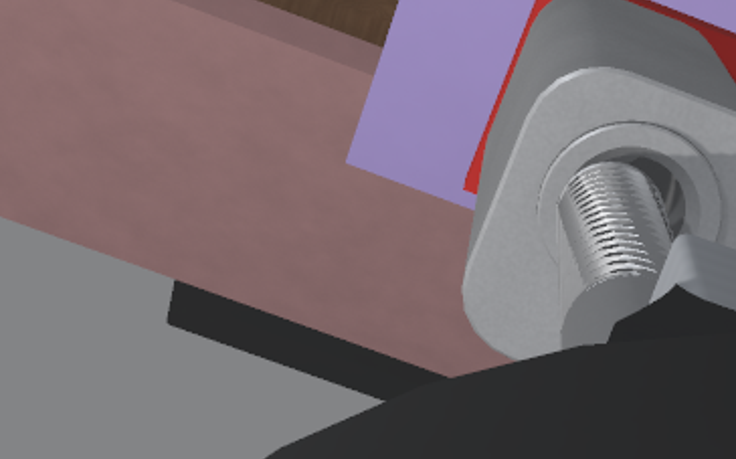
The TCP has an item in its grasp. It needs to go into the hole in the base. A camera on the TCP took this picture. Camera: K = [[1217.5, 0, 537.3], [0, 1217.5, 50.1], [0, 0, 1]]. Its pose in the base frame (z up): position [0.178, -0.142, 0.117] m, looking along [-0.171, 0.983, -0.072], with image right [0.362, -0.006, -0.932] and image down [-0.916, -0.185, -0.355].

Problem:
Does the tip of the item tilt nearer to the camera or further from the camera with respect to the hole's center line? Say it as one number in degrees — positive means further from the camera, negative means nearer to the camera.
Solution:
0
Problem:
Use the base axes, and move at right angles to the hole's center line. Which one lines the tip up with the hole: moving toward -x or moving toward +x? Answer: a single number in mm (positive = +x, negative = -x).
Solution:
0
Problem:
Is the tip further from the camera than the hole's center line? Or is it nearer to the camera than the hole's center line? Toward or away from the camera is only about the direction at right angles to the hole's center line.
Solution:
nearer
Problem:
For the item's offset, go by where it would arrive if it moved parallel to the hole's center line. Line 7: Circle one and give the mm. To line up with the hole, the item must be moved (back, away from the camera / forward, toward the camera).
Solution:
Back, away from the camera, 2 mm
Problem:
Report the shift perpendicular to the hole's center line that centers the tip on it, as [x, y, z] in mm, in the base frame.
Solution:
[-0.4, 0.0, -3.7]
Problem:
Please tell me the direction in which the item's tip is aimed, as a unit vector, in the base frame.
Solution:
[0.03, 1.00, 0.00]
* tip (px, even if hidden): (609, 210)
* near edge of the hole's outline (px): (620, 160)
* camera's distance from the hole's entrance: 18.5 cm
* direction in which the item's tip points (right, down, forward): [0.00, -0.21, 0.98]
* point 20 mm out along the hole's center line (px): (640, 264)
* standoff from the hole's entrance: 3 mm
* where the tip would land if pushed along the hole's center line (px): (608, 202)
